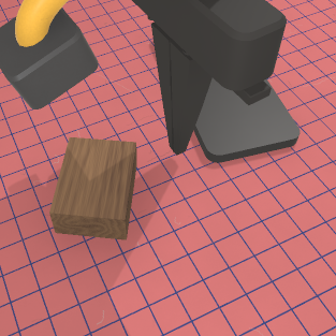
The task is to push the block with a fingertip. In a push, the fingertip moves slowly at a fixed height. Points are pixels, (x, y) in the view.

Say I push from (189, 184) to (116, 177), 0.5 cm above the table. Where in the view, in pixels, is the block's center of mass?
(96, 186)

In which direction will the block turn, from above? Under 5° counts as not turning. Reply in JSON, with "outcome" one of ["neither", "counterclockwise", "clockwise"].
{"outcome": "counterclockwise"}
